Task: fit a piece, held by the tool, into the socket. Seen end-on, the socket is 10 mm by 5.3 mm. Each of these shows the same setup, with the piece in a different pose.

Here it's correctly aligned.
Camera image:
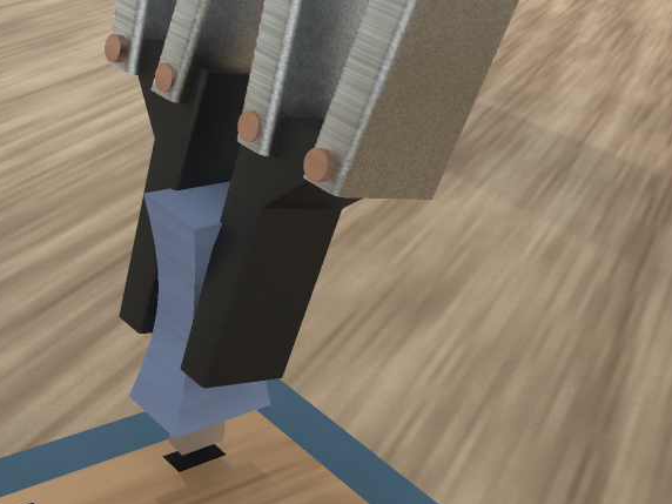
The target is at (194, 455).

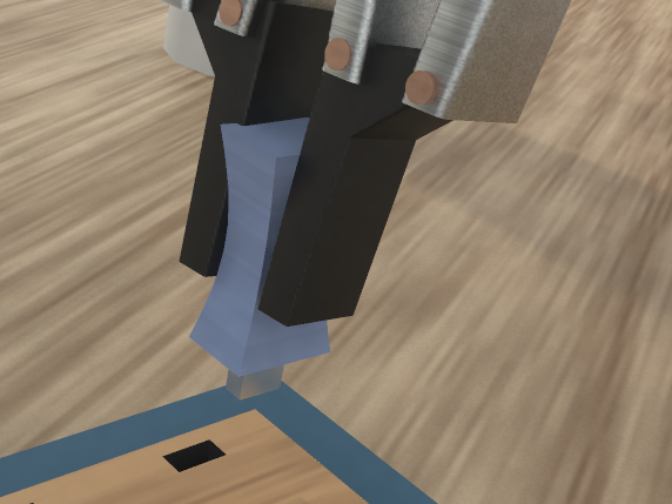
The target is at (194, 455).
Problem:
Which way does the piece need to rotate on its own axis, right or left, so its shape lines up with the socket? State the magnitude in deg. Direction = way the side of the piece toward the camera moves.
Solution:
0 degrees
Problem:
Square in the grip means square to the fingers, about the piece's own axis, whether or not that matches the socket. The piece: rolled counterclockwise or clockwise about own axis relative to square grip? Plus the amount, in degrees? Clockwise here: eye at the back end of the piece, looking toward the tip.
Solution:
Clockwise, 6 degrees
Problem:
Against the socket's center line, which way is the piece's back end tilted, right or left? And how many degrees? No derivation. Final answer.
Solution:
Right, 2 degrees
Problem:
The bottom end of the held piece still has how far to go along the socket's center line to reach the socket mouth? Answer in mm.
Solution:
14.2 mm

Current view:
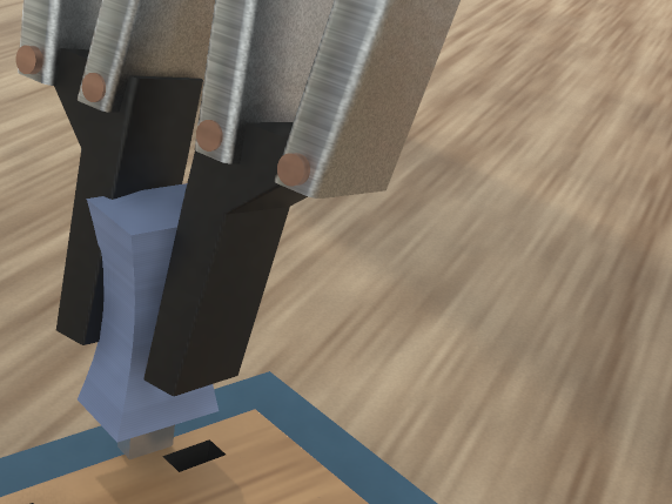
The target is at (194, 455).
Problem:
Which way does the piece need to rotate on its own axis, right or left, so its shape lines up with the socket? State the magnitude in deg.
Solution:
Right, 2 degrees
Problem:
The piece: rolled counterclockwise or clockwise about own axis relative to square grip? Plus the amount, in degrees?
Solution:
Clockwise, 16 degrees
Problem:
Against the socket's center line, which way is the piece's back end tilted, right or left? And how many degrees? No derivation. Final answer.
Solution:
0 degrees
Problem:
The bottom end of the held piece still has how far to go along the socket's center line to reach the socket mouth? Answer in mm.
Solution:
0.2 mm

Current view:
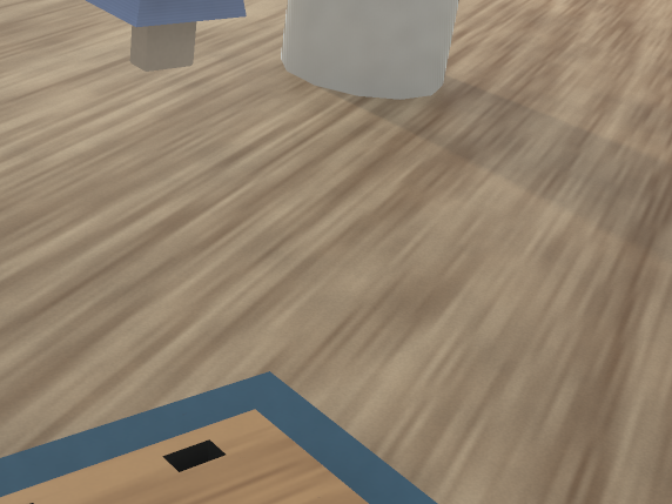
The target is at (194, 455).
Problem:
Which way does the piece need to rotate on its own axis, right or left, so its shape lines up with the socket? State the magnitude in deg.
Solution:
Left, 2 degrees
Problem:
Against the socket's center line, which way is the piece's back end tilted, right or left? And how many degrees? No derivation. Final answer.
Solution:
0 degrees
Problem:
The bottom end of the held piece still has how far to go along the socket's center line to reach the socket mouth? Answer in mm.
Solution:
68.1 mm

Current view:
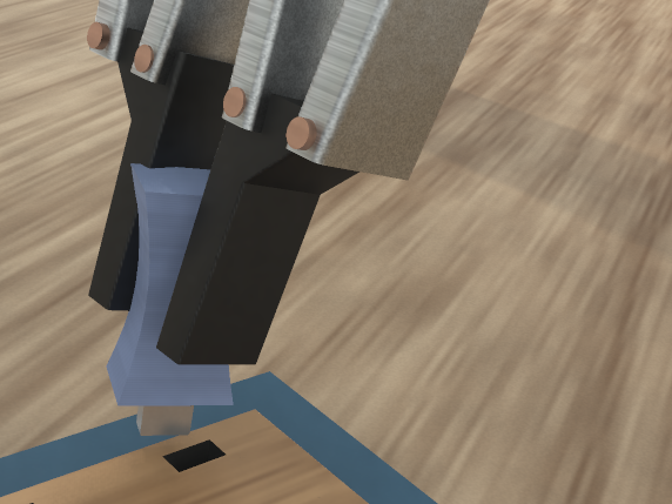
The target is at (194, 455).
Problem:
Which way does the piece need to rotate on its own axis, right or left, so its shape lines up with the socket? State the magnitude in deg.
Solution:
Right, 23 degrees
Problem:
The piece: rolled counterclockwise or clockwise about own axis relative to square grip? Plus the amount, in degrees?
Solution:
Clockwise, 23 degrees
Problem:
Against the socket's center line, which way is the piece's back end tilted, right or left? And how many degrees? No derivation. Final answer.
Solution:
Right, 3 degrees
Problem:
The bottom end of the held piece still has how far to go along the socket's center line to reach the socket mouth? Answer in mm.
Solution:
2.7 mm

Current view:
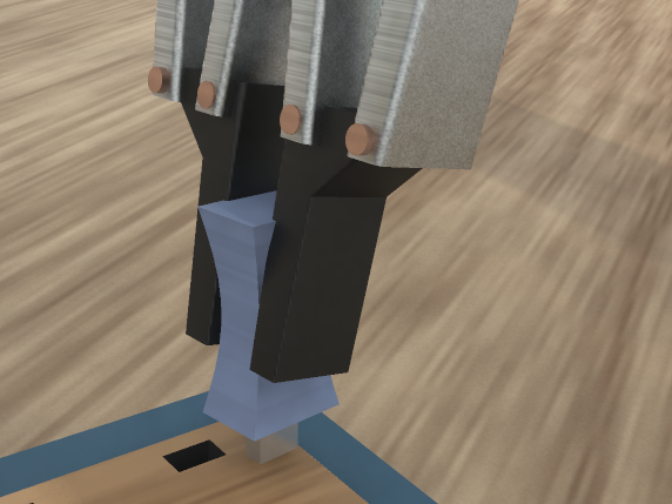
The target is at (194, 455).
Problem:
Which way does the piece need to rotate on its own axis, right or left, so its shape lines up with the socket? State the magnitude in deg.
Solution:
Left, 3 degrees
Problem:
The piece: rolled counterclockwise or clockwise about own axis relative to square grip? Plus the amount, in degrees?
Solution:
Counterclockwise, 3 degrees
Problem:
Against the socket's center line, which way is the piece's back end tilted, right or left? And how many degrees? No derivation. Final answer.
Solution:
Left, 7 degrees
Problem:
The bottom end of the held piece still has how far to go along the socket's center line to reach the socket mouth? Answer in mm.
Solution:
0.5 mm
